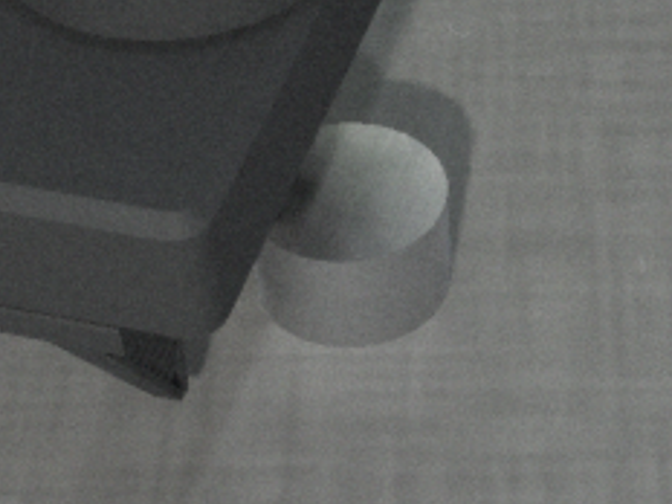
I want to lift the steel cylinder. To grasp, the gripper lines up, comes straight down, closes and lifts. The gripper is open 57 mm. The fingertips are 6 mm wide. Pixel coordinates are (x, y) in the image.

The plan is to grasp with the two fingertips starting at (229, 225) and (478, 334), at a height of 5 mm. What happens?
It's held firmly, and lifts cleanly.
